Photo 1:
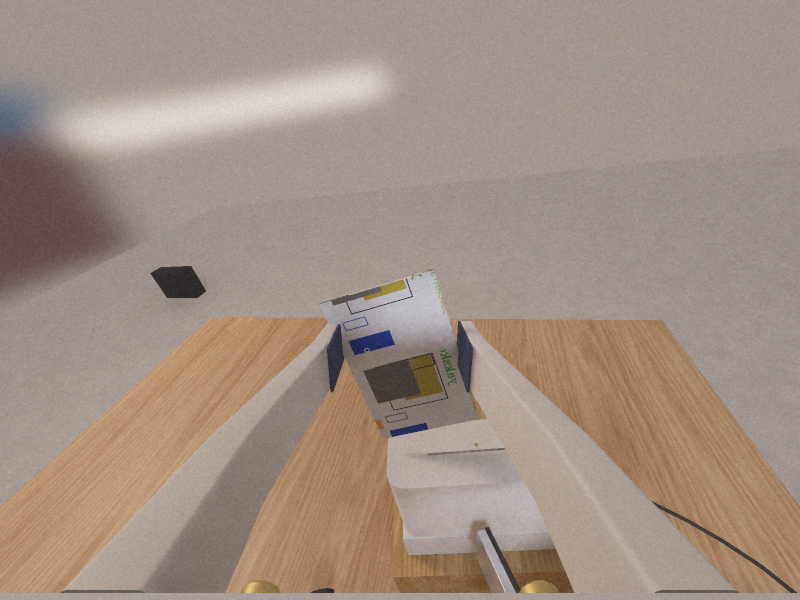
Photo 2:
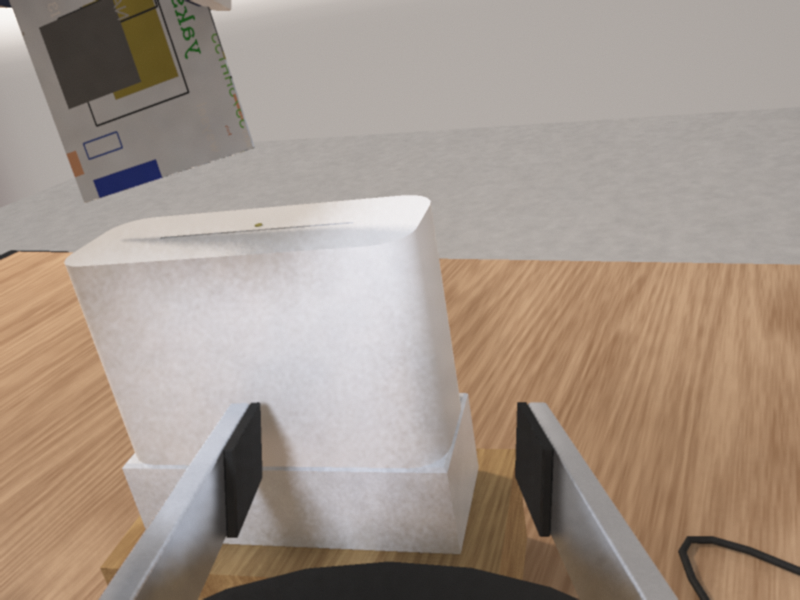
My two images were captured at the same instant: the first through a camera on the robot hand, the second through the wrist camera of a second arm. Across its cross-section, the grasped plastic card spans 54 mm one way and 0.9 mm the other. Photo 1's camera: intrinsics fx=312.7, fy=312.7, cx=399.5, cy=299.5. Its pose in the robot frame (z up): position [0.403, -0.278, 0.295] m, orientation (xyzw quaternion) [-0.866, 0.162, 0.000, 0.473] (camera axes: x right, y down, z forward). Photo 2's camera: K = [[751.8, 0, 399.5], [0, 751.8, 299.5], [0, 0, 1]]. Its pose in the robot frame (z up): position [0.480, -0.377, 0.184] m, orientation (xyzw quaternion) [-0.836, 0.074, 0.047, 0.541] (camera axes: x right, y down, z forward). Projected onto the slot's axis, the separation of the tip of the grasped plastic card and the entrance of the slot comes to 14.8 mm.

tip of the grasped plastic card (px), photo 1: (430,428)
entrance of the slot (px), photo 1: (477,450)
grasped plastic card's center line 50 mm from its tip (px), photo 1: (400,353)
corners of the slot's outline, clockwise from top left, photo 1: (429,453), (526,446), (527,448), (429,455)
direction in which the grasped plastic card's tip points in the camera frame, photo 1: [0.32, 0.88, 0.36]
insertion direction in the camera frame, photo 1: [0.15, 0.82, 0.55]
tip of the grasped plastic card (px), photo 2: (166,176)
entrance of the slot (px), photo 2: (253,230)
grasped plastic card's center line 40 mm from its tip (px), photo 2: (112,23)
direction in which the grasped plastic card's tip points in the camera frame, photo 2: [0.28, 0.94, 0.18]
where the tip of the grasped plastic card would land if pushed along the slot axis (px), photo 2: (181,229)
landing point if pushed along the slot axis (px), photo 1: (432,444)

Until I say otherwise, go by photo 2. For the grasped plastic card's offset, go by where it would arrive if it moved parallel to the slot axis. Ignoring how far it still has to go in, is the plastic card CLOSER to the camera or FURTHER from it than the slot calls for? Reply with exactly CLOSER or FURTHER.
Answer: FURTHER

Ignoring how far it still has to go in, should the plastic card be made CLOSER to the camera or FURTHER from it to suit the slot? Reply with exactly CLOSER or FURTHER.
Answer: CLOSER

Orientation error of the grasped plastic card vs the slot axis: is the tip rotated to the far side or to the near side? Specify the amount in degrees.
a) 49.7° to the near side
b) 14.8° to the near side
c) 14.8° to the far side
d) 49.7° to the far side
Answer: b

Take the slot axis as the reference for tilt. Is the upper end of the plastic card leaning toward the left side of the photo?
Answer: Yes

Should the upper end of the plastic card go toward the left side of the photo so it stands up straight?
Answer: No

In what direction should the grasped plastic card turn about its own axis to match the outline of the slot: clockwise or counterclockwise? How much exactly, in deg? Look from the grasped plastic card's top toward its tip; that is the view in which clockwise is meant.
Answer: 0.0°
